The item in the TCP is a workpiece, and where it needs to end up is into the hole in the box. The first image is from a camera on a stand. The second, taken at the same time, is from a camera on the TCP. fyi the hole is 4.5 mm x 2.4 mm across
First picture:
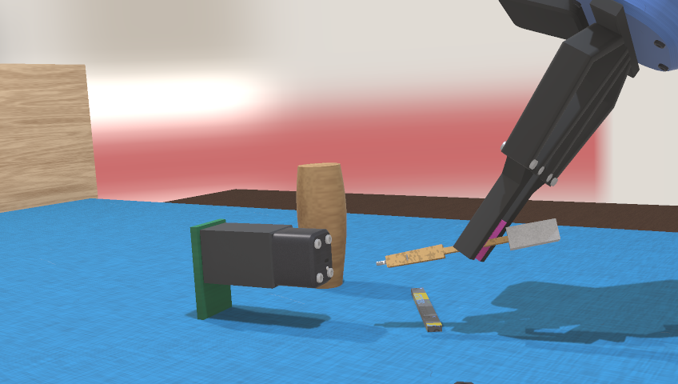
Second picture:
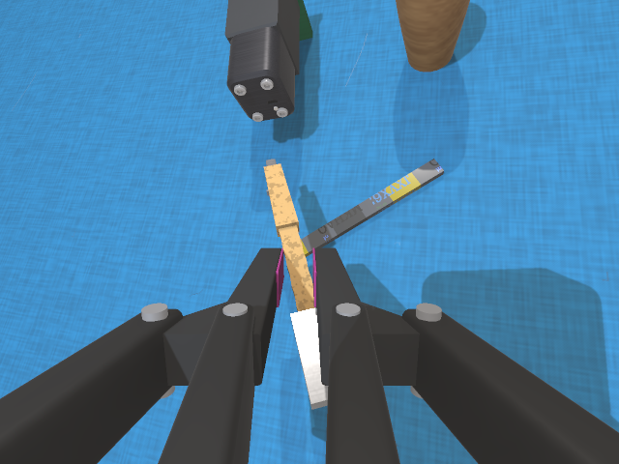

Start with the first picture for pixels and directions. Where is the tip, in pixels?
[376, 263]

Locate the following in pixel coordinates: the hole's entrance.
[326, 260]

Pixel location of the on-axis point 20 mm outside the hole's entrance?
[360, 263]

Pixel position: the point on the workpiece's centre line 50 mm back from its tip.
[474, 245]

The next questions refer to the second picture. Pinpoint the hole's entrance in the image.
[272, 102]

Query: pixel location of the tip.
[270, 160]

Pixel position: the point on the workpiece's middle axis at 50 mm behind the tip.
[297, 267]

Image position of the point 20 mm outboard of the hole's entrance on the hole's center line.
[271, 141]

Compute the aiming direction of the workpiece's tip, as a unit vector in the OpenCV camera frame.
[-0.23, -0.80, 0.56]

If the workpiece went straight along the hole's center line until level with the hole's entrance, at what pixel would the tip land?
[272, 102]

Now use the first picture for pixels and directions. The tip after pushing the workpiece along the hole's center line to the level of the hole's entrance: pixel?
[326, 260]

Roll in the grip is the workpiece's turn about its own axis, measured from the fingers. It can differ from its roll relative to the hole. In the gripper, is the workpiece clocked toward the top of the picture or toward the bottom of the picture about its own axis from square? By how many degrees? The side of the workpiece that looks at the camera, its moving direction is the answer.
Can't tell exactly from this view: somewhere between 4 degrees up and 27 degrees down. A closer look or another angle would help.

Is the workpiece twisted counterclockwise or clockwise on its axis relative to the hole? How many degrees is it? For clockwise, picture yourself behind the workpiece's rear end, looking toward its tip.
Unclear from this view: probably between 24 degrees clockwise and 8 degrees counterclockwise. I'd look again from closer, or from another side.

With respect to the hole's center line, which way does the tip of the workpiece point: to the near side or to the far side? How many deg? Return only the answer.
Near side, 14 degrees

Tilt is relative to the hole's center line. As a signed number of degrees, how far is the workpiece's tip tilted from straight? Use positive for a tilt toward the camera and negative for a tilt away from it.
+14°

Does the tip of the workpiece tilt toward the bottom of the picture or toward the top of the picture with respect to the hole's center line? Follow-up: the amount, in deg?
Down, 14 degrees

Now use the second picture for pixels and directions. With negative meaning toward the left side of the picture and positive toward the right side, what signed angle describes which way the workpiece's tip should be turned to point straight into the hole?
+12°

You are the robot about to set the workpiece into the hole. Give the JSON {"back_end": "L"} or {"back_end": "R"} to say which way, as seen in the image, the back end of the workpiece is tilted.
{"back_end": "R"}
